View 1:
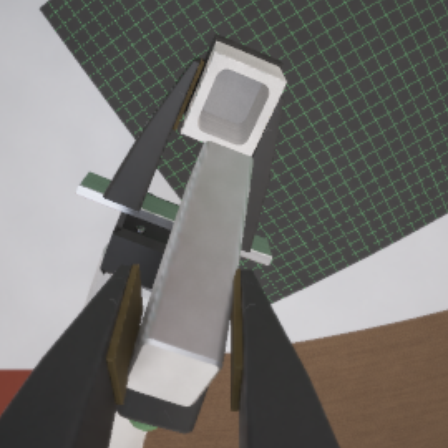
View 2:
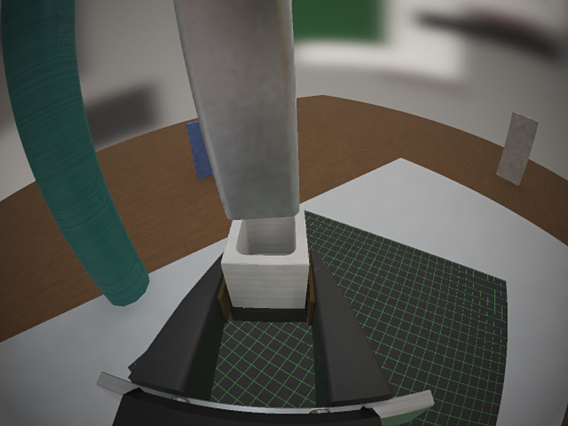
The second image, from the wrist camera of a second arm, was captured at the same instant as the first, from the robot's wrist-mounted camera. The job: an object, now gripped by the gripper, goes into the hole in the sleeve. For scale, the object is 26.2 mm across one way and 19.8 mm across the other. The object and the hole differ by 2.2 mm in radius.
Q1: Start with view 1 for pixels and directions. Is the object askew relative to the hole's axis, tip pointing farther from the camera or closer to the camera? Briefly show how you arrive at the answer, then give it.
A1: Tip at (218, 174)
50 mm back along its center line: (196, 266)
If it were straight, that would be at (215, 248)
The difference has a component of 19.7 px farther from the camera
At about 2.74 px/mm, that's 19.7 / 2.74 = 7.2 mm
Its rear end leans asin(7.2 / 50) = 8° that way, so its tip points closer to the camera
Answer: closer

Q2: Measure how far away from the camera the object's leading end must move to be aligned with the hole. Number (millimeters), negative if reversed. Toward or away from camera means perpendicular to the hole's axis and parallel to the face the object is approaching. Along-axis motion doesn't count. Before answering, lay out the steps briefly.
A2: View 1: tip at (218, 174), hole at (232, 108)
View 2: tip at (263, 188), hole at (267, 229)
Let g be the gap along the axis, d the offset away from view 1's camera, and s the offset to the right in view 1
s ≈ -5.4 mm
In view 1 it looks 25.0 mm out along the axis: 0.3 g + 0.95 d + 0.04 s = 25.0
In view 2 it looks 12.4 mm out along the axis: 0.77 g - 0.61 d + 0.18 s = 12.4
Solving: g = 30.7 mm, d = 16.8 mm
Answer: -16.8

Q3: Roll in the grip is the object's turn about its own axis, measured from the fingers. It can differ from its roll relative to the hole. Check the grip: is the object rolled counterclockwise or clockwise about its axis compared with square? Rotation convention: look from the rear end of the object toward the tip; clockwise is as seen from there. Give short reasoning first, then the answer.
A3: Across its tip, its midline runs from (197, 165) to (240, 182)
Square in the fingers, that would run from (195, 171) to (242, 176)
So it's rolled about 19° clockwise
Answer: clockwise

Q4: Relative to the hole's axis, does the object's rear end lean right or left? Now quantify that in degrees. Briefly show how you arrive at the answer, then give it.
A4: Tip at (218, 174)
50 mm back along its center line: (196, 266)
If it were straight, that would be at (215, 248)
The difference has a component of 19.8 px left
At about 3.4 px/mm, that's 19.8 / 3.4 = 5.8 mm
Its rear end leans asin(5.8 / 50) = 7° that way, so its tip points right
Answer: left, 7°

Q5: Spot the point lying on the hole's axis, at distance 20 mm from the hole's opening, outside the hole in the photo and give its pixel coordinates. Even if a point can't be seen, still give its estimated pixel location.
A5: (233, 123)

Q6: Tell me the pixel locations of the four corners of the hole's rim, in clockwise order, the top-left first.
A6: (220, 65), (273, 87), (244, 148), (193, 128)

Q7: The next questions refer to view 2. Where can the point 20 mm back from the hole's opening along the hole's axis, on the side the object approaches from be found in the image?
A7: (265, 189)

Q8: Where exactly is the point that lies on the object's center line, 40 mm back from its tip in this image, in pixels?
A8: (245, 49)

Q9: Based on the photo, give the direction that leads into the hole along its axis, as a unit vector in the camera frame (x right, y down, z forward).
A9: [0.00, 0.81, 0.58]

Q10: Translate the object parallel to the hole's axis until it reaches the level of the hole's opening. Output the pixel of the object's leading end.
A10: (268, 260)

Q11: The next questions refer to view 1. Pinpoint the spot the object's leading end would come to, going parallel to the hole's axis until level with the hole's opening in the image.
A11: (220, 144)

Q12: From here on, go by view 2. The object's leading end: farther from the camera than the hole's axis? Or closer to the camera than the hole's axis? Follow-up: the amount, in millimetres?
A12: closer, 17.8 mm
